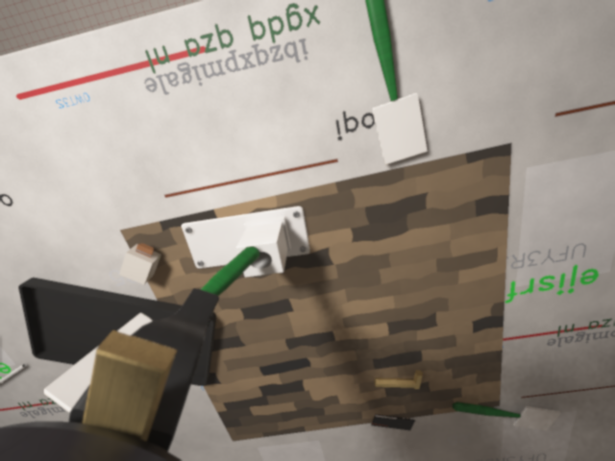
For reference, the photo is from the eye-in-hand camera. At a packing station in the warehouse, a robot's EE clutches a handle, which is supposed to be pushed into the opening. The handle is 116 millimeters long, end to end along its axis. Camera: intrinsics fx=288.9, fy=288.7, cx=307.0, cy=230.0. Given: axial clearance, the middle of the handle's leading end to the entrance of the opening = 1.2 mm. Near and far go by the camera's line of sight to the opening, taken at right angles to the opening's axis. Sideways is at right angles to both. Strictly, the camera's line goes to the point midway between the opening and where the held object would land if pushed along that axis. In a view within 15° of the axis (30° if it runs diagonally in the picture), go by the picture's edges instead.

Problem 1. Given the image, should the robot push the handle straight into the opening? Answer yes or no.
No. Swing the handle's tail end 18° right and 11° to the near side, pivoting on its leading end. Turn it 33° counterclockwise, as seen from its tail end. Shift the handle 6 mm right and 7 mm to the far side. Then slide it straight in.
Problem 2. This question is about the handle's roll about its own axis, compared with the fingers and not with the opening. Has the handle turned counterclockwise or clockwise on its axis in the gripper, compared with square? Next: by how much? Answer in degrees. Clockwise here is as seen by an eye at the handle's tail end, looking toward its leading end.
2° clockwise
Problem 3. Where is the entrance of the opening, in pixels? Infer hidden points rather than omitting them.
(260, 260)
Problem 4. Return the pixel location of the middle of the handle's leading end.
(255, 249)
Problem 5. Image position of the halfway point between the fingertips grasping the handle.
(203, 303)
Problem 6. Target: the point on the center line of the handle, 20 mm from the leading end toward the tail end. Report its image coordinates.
(238, 265)
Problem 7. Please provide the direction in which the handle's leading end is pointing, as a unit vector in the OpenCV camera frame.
[0.36, -0.43, 0.83]
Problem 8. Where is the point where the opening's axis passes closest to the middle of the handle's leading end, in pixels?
(260, 260)
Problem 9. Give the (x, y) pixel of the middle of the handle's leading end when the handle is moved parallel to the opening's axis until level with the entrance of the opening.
(255, 248)
